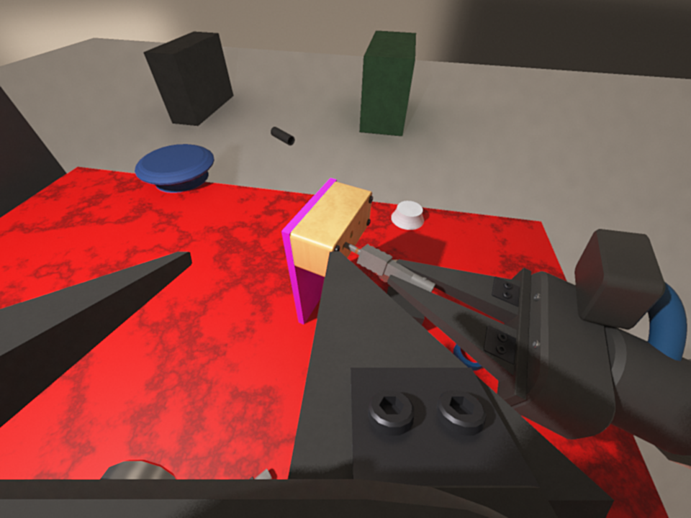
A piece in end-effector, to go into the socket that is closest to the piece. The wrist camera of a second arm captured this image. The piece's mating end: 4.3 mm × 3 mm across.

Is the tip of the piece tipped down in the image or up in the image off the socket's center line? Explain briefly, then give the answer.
Tip at (344,244)
50 mm back along its center line: (408,277)
If it were straight, that would be at (413,267)
The difference has a component of 10.8 px down in the image
At about 1.53 px/mm, that's 10.8 / 1.53 = 7.1 mm
Its tail end leans asin(7.1 / 50) = 8° that way, so its tip points up in the image
Answer: up
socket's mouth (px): (343,246)
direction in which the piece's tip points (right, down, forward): [-0.82, -0.45, 0.35]
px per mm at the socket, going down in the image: 1.4
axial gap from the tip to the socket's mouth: 1.2 mm
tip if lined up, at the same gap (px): (344,247)
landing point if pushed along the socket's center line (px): (343,243)
